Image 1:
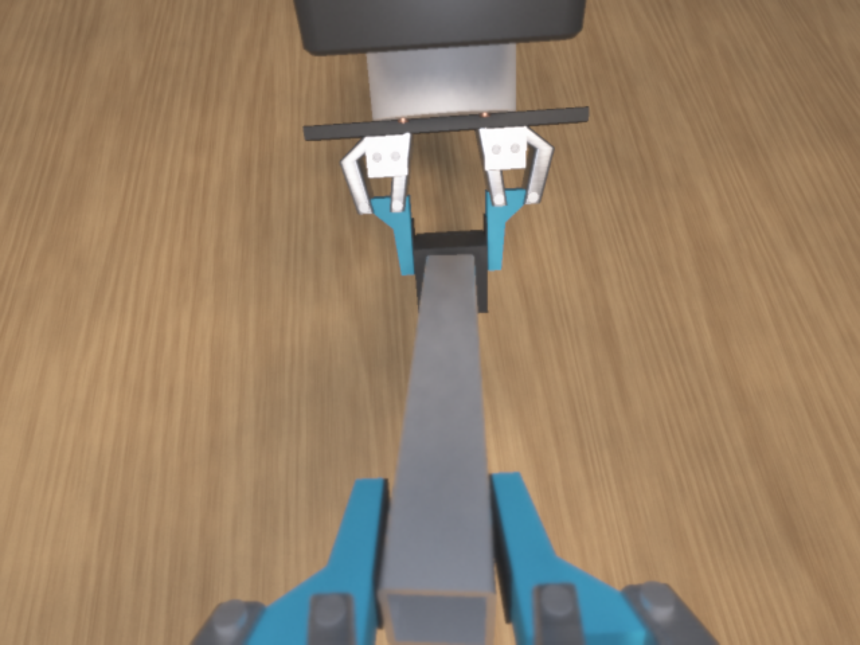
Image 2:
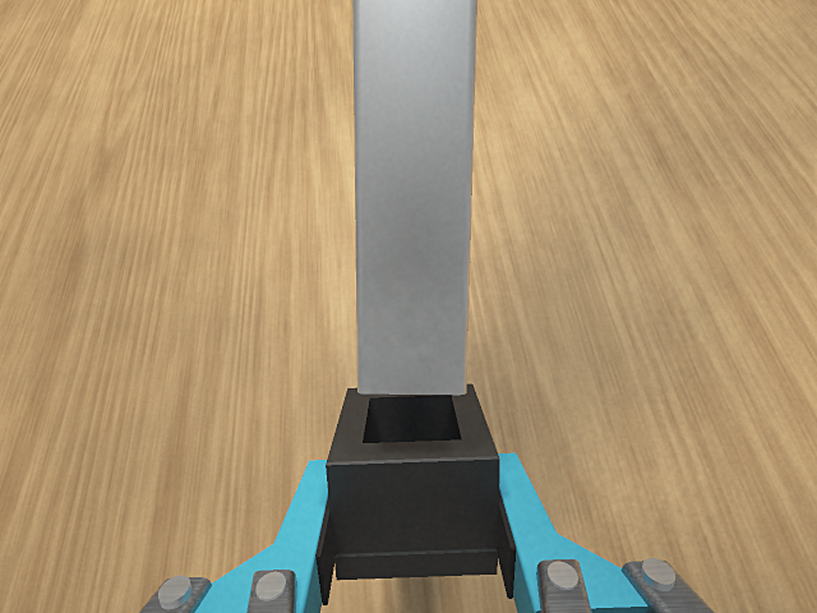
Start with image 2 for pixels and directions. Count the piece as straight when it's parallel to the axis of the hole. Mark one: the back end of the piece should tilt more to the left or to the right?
left
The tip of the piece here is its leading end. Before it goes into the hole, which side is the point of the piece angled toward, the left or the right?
It's angled toward the left.
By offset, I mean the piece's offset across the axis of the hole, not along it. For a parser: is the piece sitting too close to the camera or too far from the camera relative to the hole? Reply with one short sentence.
It is too close to the camera.
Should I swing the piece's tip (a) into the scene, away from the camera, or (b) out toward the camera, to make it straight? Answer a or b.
a
